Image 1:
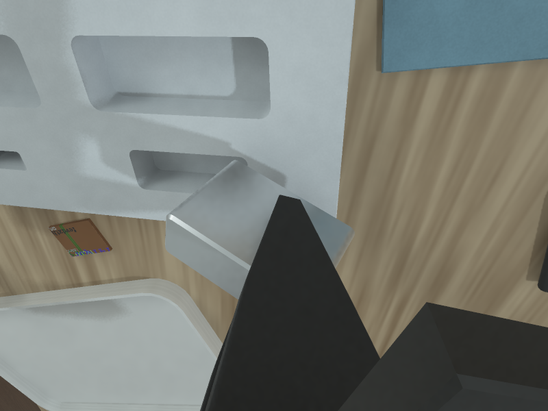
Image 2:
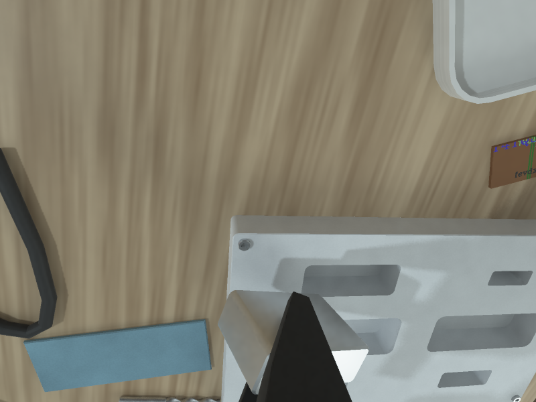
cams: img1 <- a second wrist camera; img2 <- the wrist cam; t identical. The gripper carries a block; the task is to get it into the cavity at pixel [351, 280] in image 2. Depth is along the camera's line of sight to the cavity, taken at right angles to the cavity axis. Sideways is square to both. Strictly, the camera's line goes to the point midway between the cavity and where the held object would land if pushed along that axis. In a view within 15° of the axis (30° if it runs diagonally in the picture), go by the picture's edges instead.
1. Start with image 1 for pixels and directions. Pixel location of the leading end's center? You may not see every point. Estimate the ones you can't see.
[286, 209]

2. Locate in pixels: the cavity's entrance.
[189, 174]

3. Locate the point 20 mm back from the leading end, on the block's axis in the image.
[258, 242]

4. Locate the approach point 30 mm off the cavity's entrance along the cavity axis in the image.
[159, 217]

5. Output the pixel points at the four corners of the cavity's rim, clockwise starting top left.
[127, 149], [247, 157], [250, 198], [139, 189]

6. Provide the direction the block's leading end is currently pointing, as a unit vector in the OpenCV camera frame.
[0.49, -0.55, 0.68]

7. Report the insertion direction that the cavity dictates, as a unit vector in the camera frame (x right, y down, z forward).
[0.19, -0.59, 0.79]

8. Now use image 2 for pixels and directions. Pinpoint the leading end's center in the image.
[272, 308]

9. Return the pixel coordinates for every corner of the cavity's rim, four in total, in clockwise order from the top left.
[305, 265], [402, 264], [393, 295], [300, 297]

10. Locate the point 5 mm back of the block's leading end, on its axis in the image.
[277, 315]

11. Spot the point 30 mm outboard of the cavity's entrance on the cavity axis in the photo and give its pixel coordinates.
[374, 322]

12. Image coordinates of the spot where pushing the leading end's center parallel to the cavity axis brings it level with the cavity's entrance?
[266, 282]

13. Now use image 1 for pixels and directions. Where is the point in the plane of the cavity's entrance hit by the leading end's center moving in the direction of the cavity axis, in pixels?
[294, 181]

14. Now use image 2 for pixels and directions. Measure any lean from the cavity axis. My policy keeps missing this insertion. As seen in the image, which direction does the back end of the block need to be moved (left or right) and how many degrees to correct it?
Left, 17 degrees

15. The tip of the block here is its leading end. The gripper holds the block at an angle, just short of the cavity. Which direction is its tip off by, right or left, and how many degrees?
Left, 17 degrees

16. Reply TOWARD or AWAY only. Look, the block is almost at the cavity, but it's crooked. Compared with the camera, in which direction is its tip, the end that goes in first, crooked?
TOWARD

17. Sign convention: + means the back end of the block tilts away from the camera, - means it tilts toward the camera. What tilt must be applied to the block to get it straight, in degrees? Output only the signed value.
-7

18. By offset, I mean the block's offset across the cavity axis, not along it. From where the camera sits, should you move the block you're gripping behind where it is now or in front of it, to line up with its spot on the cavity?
Behind

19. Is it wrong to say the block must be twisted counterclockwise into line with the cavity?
No

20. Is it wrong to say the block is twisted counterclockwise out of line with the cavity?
Yes

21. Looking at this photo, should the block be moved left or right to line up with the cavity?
It should be moved right.

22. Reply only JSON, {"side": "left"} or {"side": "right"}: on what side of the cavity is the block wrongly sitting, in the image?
{"side": "left"}

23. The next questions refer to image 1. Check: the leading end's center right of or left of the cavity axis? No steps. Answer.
right
